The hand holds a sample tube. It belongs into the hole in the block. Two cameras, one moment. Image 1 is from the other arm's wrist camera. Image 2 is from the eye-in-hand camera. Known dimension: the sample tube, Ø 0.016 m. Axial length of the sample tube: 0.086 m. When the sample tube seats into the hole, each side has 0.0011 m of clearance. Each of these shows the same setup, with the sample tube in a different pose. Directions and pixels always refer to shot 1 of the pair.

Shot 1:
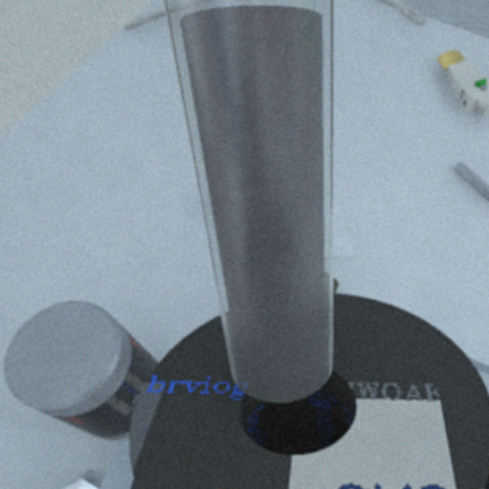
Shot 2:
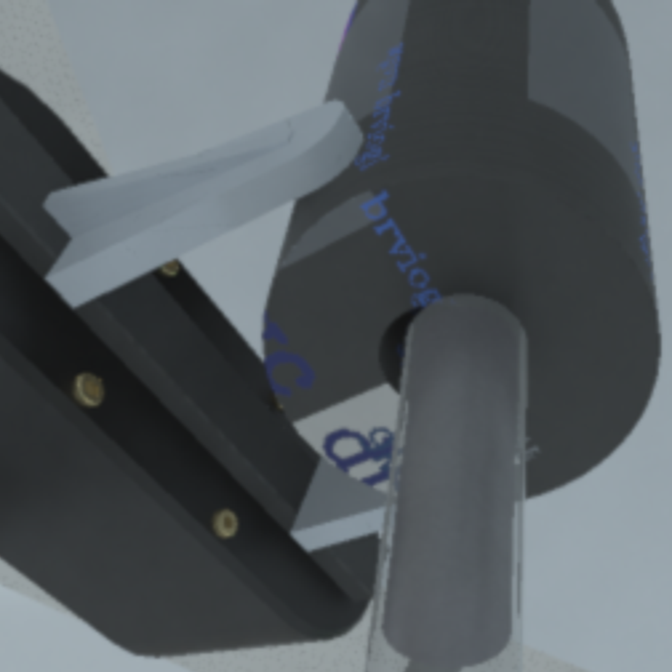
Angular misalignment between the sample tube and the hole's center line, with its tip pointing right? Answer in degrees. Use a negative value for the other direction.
-1
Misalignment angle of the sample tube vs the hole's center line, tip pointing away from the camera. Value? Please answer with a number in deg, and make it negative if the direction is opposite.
0
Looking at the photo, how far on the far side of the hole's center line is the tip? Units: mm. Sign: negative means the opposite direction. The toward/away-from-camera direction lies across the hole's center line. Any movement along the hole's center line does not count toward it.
5.8
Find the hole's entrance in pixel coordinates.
(298, 405)

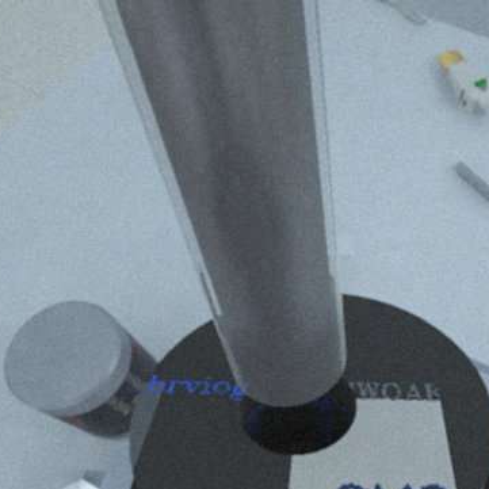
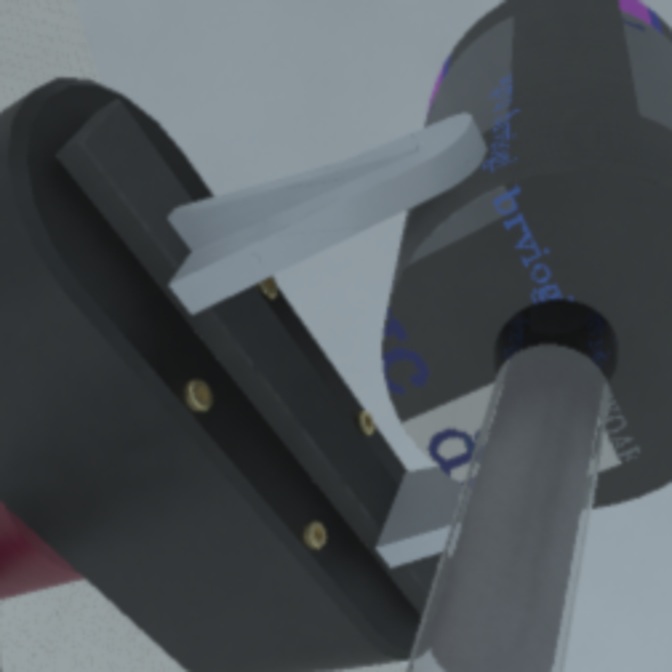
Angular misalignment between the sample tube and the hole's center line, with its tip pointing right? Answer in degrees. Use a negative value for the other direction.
4
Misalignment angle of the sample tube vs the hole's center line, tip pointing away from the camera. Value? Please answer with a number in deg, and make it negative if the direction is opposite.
7
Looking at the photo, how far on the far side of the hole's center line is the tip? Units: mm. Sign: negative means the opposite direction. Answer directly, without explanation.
-0.3
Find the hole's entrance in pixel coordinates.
(298, 405)

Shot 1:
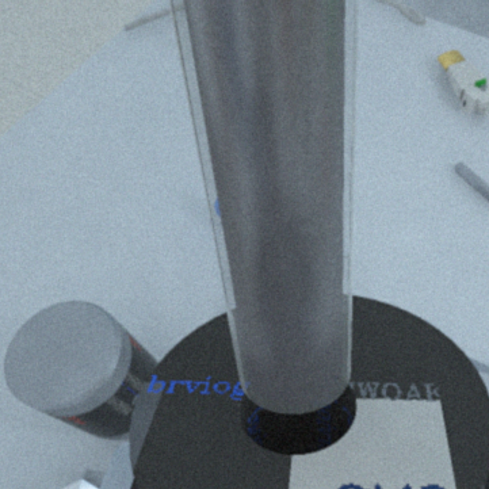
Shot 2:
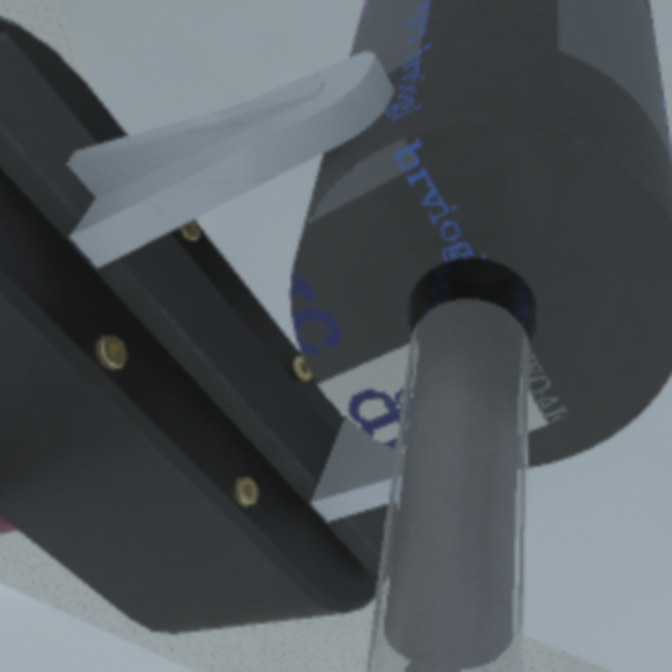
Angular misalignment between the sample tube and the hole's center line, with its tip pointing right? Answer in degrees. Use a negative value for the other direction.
0
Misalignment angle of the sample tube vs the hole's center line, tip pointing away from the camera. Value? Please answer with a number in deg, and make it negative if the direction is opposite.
0
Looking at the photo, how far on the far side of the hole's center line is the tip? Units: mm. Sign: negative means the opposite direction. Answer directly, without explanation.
0.0
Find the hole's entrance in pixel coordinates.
(298, 405)

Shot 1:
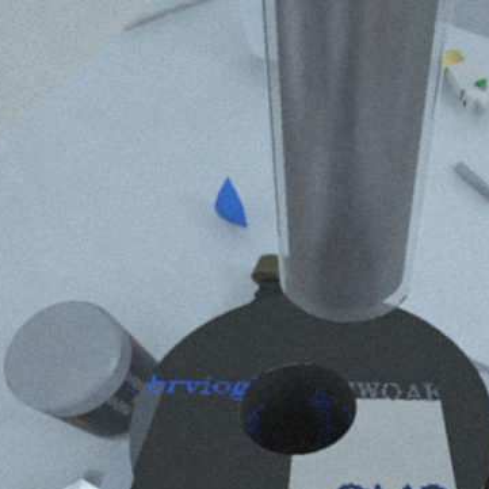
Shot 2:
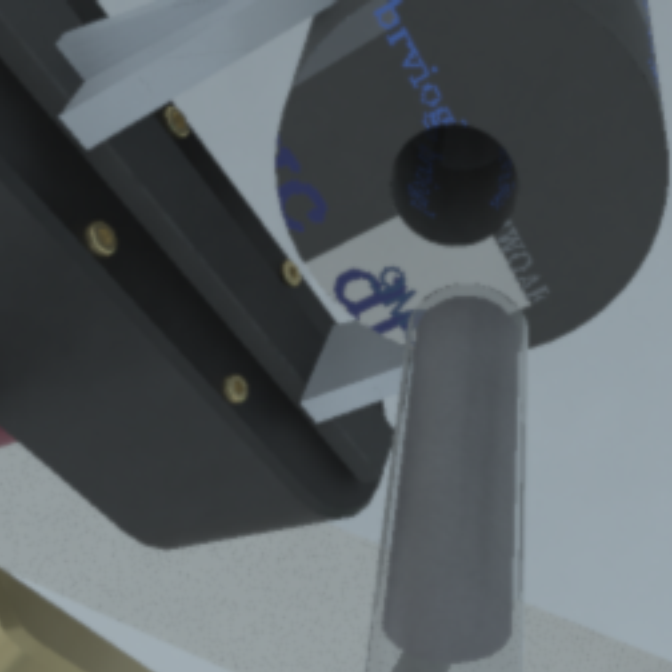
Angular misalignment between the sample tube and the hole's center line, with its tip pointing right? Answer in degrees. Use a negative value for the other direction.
-1
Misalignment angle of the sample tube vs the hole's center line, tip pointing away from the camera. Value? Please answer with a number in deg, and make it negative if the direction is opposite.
1
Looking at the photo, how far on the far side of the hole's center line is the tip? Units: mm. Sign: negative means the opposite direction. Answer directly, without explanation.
-0.8
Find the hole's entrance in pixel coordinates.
(298, 405)
